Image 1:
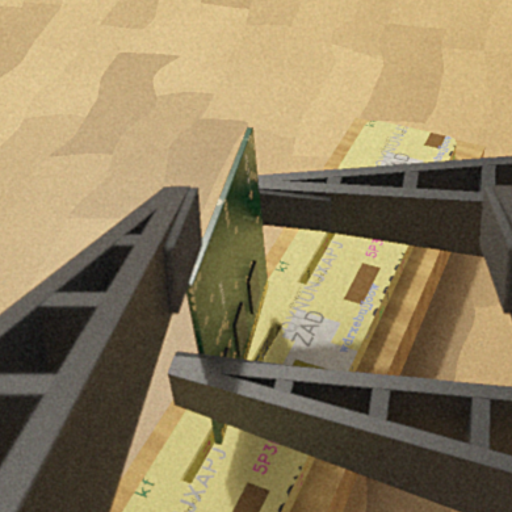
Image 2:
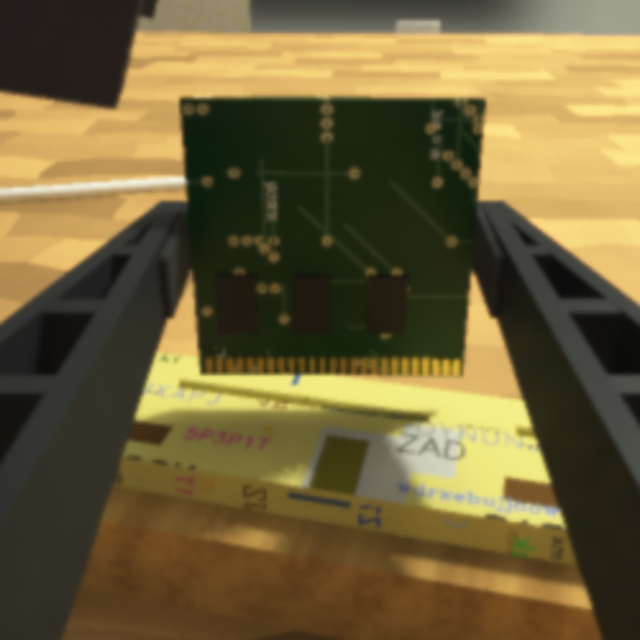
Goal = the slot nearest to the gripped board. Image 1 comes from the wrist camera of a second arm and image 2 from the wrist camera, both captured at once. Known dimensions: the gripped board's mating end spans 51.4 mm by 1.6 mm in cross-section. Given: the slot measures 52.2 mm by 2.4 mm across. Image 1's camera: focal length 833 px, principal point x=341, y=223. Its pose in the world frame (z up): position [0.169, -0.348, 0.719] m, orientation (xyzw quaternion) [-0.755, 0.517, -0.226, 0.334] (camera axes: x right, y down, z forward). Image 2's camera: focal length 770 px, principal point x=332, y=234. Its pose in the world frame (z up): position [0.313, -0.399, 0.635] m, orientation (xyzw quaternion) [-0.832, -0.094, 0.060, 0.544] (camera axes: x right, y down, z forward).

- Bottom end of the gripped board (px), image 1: x=244, y=358
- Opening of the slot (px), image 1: x=236, y=395
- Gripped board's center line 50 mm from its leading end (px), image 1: x=224, y=213
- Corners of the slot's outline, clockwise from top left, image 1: x=274, y=322, x=282, y=324, x=190, y=483, x=182, y=479
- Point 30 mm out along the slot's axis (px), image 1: x=225, y=318
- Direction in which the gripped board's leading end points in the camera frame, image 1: [0.01, 0.74, 0.67]
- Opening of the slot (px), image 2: x=298, y=399
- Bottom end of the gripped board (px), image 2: x=331, y=373
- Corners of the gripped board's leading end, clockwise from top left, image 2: x=204, y=371, x=458, y=372, x=459, y=376, x=202, y=375
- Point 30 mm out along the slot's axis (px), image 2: x=295, y=265
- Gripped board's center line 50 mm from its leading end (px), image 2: x=332, y=125
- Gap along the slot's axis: 7 mm
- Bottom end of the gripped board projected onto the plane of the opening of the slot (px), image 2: x=331, y=403
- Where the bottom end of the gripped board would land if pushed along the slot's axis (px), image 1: x=246, y=375

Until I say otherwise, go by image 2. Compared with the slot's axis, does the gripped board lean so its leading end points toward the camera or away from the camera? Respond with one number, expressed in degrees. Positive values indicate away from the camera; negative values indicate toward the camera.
0

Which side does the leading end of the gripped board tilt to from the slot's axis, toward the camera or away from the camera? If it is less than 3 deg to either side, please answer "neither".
neither

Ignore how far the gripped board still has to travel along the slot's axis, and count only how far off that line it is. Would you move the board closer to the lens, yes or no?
No

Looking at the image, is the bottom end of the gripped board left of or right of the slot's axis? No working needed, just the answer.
Right

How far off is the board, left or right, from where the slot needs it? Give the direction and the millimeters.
7 mm right

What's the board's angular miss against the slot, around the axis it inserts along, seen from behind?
13 degrees counterclockwise
